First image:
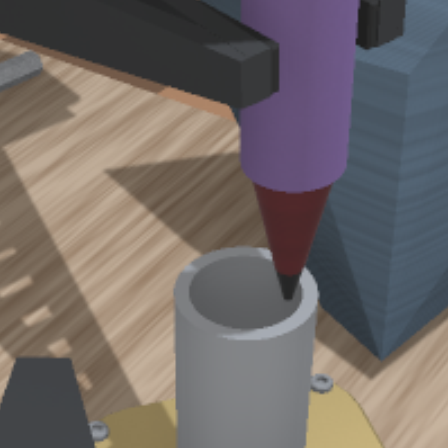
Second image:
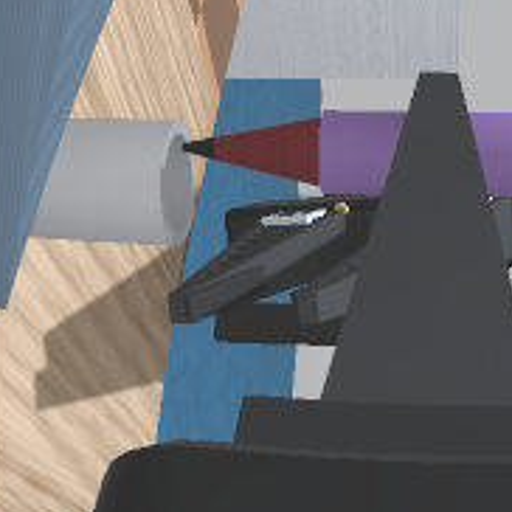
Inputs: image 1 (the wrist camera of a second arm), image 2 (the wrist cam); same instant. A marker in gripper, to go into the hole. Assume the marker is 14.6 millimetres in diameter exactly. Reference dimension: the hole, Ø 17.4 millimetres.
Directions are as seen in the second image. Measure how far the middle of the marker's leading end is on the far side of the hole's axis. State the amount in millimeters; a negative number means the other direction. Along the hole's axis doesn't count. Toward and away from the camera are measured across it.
1.8

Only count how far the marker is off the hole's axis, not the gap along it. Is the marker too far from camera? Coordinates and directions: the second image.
Yes

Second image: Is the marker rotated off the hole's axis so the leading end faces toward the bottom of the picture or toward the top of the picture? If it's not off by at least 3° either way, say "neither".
neither

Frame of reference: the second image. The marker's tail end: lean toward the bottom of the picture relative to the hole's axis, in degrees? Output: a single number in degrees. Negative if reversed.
1

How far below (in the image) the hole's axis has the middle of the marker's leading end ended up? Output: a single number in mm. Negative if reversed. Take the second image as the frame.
-6.3

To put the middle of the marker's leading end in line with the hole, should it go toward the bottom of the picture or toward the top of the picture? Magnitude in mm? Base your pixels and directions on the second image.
Down, 6.3 mm
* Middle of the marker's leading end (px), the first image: (287, 297)
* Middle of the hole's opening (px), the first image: (245, 291)
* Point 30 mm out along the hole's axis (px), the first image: (250, 125)
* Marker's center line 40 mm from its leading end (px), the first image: (296, 67)
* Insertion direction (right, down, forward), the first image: [0.06, 0.75, 0.66]
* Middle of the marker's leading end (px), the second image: (182, 147)
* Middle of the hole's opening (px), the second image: (178, 182)
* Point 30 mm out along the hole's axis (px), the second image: (348, 185)
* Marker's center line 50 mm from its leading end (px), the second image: (465, 154)
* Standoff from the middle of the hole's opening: 0.2 mm
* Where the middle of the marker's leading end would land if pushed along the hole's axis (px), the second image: (182, 147)
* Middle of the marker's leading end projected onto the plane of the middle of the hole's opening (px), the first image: (287, 298)

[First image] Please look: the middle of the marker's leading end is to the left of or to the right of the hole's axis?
Right

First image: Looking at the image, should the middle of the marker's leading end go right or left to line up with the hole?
Left
